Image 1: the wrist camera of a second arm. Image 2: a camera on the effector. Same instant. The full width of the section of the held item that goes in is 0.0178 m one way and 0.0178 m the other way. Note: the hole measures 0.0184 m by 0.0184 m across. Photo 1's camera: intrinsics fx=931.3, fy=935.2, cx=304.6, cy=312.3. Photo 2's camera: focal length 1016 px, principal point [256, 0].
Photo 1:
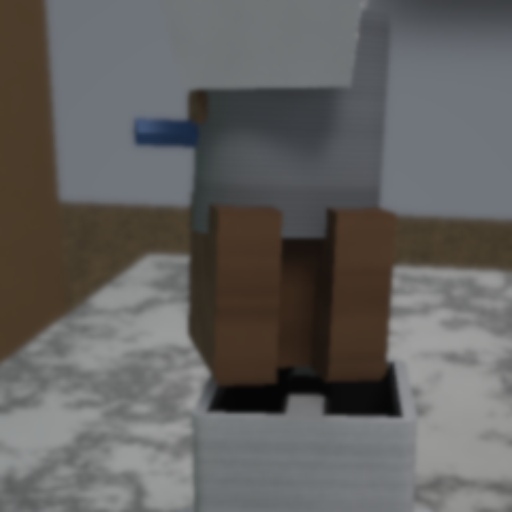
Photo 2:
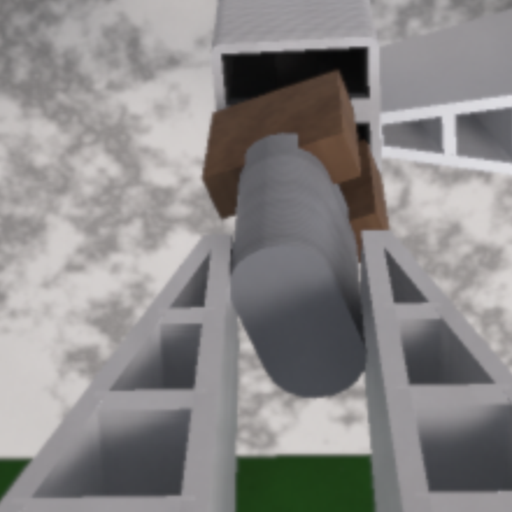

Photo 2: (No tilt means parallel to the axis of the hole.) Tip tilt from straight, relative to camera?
1.9° away from the camera.
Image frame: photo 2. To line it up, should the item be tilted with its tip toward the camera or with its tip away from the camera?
Tilt it 1.9° with its tip toward the camera.
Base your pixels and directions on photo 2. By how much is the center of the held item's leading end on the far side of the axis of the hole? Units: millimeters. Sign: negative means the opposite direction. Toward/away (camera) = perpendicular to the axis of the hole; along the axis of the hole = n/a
+3
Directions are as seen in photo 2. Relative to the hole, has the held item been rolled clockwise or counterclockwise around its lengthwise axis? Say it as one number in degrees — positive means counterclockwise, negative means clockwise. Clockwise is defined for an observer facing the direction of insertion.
+17.9
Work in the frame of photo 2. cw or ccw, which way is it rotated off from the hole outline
ccw
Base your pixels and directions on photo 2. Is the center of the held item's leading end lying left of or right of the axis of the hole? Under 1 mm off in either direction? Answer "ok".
ok
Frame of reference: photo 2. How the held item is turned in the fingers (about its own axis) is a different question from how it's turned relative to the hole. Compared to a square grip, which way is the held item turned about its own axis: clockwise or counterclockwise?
counterclockwise
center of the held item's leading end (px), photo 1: [280, 360]
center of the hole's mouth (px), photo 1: [308, 385]
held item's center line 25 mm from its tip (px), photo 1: [290, 126]
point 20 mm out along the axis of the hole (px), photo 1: [310, 201]
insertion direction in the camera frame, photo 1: [-0.01, 0.97, 0.23]
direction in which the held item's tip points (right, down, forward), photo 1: [-0.05, 0.98, 0.21]
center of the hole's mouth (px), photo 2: [298, 113]
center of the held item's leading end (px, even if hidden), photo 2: [298, 143]
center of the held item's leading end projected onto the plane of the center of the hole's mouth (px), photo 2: [297, 133]
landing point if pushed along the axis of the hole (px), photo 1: [280, 383]
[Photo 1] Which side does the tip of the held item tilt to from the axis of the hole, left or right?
left
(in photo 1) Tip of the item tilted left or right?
Left
